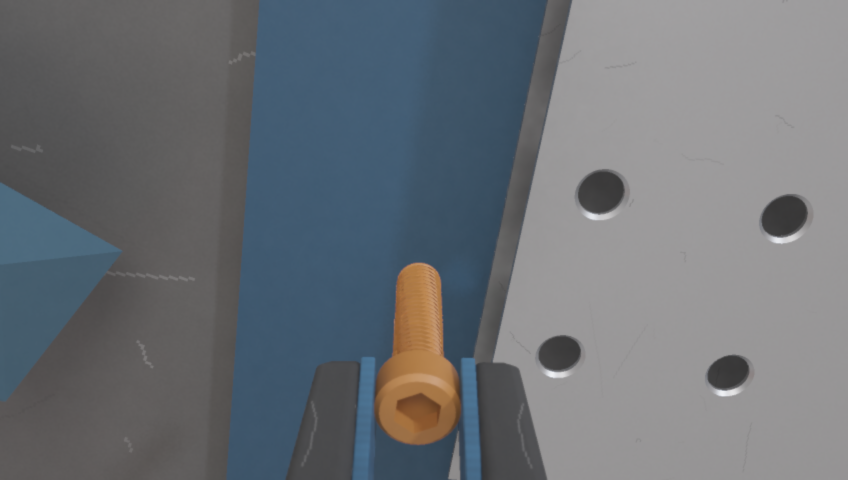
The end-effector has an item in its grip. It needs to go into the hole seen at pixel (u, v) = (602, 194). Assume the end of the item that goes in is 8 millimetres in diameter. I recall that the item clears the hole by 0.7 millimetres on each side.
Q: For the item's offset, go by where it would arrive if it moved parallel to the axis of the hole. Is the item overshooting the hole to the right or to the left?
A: left

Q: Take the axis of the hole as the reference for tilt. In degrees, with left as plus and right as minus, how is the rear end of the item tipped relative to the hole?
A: +2°

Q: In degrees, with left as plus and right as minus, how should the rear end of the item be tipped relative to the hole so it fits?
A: -2°

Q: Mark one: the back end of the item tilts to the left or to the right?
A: left
